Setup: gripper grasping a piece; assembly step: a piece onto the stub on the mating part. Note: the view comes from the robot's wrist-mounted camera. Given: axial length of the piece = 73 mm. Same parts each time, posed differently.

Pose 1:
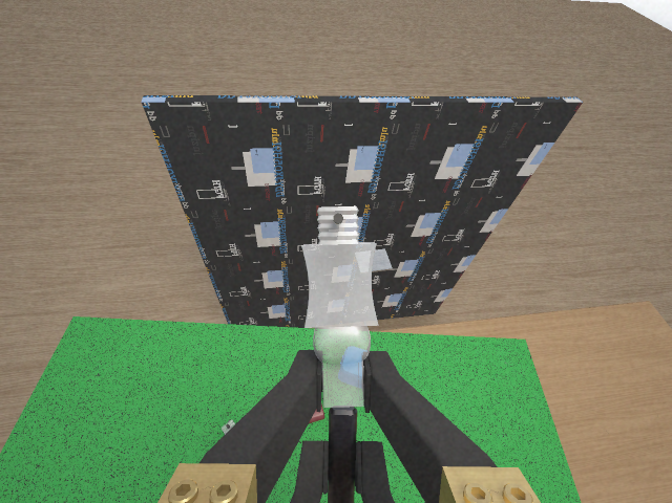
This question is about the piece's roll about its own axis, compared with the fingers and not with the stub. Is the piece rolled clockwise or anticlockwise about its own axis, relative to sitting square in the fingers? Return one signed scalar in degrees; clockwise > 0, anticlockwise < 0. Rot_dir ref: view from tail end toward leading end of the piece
0

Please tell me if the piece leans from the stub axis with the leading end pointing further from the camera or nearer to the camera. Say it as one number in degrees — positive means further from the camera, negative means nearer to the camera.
-9

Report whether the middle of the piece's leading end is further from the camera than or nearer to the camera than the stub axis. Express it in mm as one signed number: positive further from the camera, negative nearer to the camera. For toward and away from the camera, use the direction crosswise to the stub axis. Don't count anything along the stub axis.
-1.7

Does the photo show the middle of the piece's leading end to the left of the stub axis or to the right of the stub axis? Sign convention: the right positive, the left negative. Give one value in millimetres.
+0.1

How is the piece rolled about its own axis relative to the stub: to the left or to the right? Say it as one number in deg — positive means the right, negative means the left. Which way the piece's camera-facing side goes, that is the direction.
0

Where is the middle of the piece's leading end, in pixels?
[343, 401]

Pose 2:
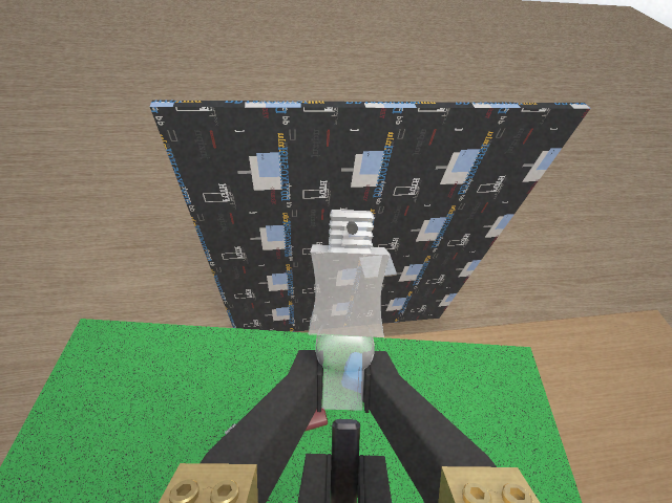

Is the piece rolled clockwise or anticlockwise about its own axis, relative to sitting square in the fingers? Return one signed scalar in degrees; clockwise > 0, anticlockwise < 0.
0

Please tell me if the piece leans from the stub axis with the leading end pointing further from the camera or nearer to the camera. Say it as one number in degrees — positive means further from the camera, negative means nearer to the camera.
-1

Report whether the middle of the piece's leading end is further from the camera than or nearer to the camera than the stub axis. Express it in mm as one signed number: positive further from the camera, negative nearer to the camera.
-0.1

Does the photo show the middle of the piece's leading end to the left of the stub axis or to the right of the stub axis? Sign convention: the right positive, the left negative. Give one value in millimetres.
-2.0

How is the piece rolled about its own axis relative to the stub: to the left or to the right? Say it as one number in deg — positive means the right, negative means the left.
+1

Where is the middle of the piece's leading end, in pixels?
[341, 402]

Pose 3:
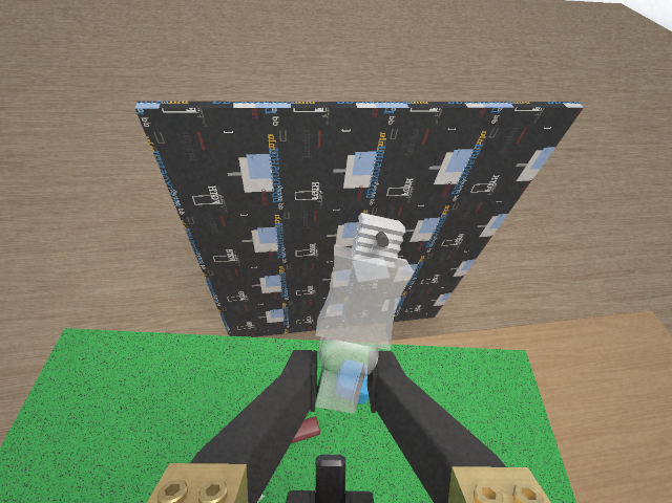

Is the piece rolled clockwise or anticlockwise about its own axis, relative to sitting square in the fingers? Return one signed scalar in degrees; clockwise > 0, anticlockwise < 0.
0

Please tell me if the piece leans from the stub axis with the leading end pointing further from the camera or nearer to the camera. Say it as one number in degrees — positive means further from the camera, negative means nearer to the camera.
+4

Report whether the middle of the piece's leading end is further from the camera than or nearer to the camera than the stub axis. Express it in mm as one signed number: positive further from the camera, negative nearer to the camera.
+11.9

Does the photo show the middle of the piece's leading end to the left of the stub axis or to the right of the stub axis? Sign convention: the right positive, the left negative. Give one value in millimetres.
+1.1

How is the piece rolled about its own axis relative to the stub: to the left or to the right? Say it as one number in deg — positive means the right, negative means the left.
0

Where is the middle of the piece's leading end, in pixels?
[334, 402]

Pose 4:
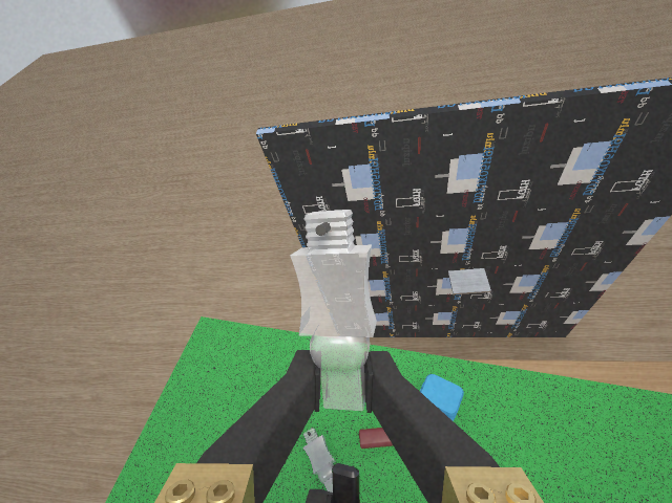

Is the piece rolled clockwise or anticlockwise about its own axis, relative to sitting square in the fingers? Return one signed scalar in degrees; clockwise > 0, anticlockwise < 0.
+13

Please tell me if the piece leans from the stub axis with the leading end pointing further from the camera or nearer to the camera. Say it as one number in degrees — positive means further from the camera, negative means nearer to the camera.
0

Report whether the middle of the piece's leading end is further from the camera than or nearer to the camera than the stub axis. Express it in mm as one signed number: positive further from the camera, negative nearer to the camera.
+2.0

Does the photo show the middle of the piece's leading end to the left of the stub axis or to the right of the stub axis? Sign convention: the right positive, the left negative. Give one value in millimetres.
+0.7

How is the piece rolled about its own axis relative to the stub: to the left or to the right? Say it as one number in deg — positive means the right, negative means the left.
+7

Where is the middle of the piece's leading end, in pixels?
[345, 402]

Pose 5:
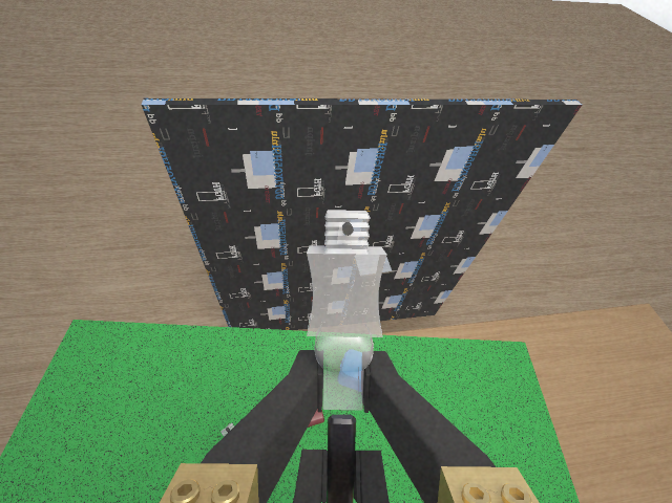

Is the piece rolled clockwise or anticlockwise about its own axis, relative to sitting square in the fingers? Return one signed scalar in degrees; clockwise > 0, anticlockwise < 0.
0

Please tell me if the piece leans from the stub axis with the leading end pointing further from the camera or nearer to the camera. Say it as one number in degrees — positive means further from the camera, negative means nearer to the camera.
0

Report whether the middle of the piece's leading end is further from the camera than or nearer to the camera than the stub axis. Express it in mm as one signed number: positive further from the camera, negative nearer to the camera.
0.0

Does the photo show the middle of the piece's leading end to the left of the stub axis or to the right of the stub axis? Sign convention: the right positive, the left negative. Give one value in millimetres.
0.0

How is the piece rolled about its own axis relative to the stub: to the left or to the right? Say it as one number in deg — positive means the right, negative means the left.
0

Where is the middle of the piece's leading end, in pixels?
[342, 402]

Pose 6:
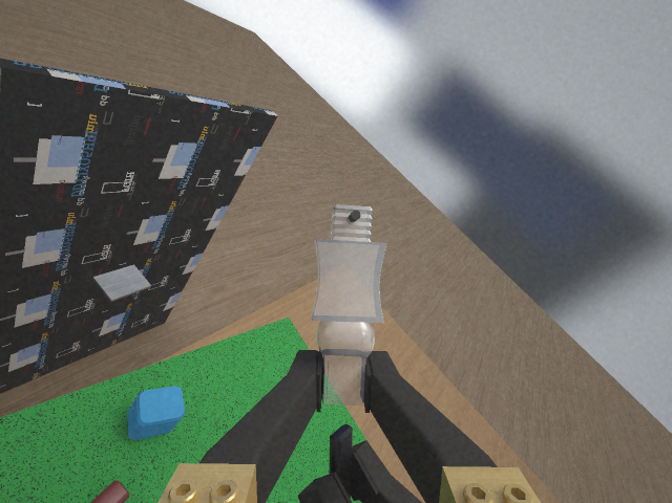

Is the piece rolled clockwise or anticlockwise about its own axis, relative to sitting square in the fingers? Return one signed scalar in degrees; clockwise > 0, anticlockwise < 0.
-6

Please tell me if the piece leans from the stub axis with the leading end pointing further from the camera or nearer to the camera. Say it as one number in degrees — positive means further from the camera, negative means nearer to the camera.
-15

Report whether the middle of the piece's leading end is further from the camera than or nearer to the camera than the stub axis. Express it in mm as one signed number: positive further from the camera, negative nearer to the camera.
-0.4

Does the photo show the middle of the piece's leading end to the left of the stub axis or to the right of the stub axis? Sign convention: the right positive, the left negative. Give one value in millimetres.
0.0

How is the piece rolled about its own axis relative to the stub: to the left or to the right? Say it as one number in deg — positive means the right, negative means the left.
-45

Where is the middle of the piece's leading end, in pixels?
[341, 400]

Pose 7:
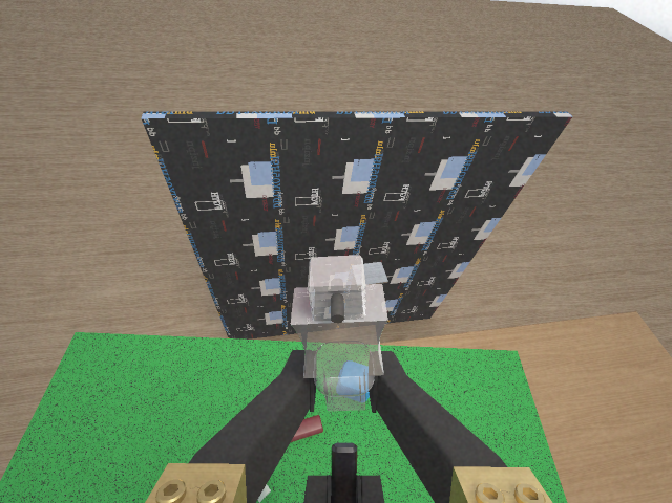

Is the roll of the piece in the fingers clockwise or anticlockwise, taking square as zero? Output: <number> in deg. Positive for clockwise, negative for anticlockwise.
-1

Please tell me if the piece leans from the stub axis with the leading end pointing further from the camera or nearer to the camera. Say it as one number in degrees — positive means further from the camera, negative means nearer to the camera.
+30

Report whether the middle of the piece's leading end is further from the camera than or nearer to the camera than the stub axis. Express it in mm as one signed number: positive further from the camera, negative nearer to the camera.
-1.9

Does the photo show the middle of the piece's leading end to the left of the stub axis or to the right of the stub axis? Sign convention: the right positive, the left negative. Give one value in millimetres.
+0.2

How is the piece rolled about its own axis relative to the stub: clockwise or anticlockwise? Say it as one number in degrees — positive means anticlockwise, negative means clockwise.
-1

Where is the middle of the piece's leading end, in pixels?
[346, 399]

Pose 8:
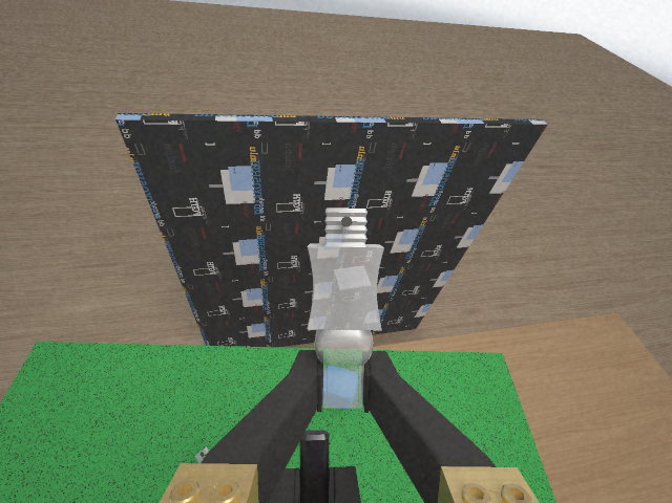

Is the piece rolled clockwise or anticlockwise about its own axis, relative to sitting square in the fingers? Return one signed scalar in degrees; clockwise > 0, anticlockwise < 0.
0

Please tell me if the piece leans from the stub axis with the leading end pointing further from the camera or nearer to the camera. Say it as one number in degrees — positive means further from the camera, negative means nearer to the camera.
-3

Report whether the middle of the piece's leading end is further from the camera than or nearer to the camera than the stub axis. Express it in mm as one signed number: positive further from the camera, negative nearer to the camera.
+3.2

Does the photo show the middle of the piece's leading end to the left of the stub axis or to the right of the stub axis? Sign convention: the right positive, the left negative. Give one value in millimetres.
+10.3

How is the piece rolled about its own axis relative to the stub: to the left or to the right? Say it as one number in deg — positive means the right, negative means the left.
-3

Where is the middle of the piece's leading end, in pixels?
[342, 401]
